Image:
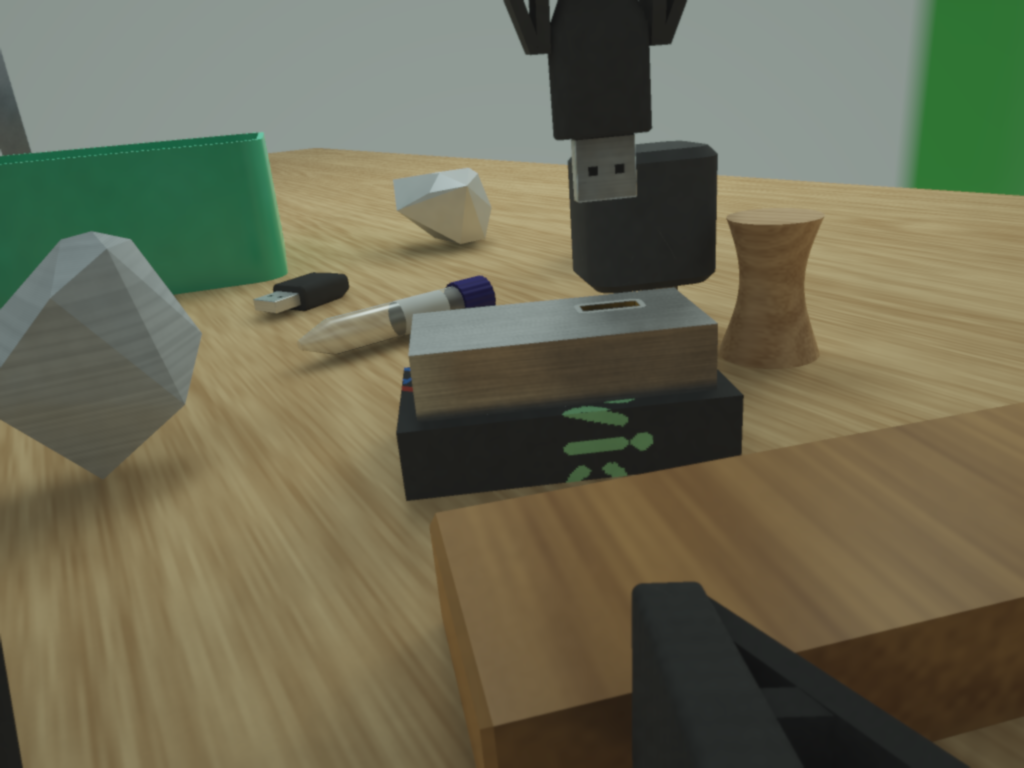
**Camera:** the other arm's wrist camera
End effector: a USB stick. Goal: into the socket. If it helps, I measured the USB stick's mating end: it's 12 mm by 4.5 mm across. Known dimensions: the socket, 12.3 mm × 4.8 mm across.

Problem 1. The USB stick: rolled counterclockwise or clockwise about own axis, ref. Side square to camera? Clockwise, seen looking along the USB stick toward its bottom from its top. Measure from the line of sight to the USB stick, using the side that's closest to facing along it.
Counterclockwise

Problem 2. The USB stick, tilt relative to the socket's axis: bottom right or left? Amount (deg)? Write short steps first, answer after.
Bottom at (605, 199)
30 mm back along its center line: (597, 36)
If it were straight, that would be at (600, 35)
The difference has a component of 3.0 px left
At about 5.38 px/mm, that's 3.0 / 5.38 = 0.6 mm
Its top leans asin(0.6 / 30) = 1° that way, so its bottom points right
Final answer: Right, 1°

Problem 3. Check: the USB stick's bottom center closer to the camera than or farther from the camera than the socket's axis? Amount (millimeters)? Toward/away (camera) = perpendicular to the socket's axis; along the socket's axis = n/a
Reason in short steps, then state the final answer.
Bottom at (605, 199), socket at (609, 306)
Gap along the axis ≈ 22.3 mm
Pushed straight in, it lands at (609, 306)
Its miss has a component of 0.1 px farther from the camera
Scale that way ≈ 1.31 px/mm
Offset = 0.1 / 1.31 = 0.1 mm
Final answer: Farther, 0.1 mm

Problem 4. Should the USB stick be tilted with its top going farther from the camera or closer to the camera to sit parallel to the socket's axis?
Closer

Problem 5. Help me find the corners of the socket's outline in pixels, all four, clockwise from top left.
(579, 306), (635, 300), (640, 306), (583, 312)

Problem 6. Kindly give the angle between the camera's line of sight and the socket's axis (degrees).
74°

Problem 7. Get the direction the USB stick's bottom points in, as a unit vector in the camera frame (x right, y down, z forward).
[0.09, 0.95, 0.31]

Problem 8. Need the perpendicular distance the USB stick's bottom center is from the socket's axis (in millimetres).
0.1 mm
